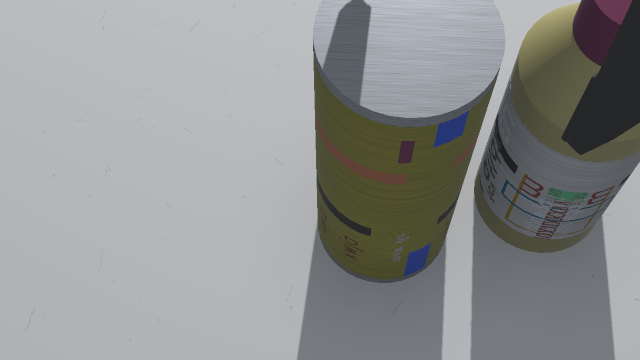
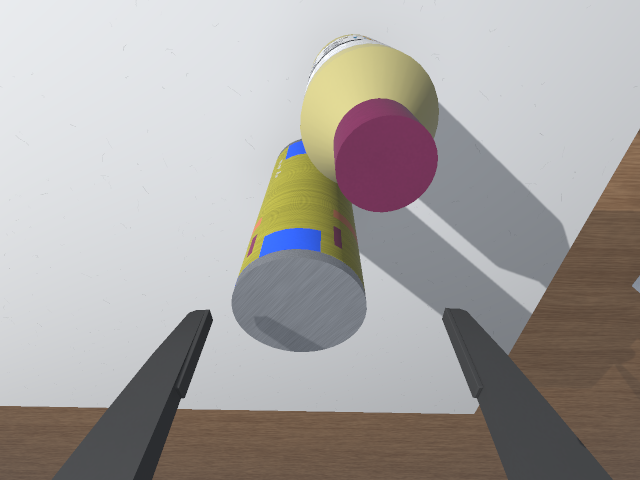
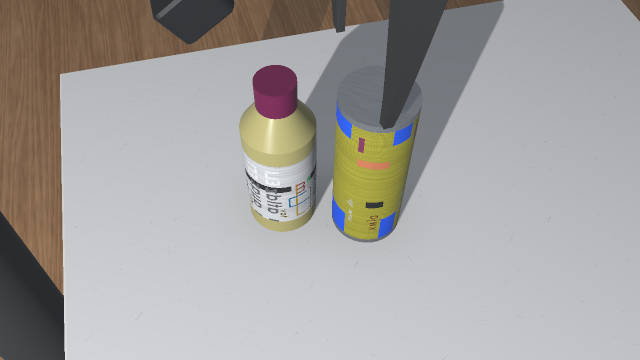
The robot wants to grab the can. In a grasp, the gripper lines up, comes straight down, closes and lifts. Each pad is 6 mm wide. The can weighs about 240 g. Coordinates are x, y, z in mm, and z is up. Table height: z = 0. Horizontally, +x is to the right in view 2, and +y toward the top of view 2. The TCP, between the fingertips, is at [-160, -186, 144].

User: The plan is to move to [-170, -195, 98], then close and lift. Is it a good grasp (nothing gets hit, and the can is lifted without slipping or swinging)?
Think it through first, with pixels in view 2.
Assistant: Open fingertips: [221, 254] and [387, 252]
Their height above the table: 98 mm
Way in: clear.
The fingers overlap it by 36 mm from their tips.
Width at the pads: 52 mm
Once gripped, the pads press on it head-on.
Weight: about 240 g
Center of mass: [306, 221], 1 mm horizontally from the middle of where it's gripped
The pads can hold that.
Answer: Yes

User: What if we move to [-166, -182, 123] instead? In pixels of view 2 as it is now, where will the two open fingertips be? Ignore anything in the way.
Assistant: [209, 266] and [412, 265]

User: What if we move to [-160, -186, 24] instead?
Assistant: [264, 176] and [386, 174]
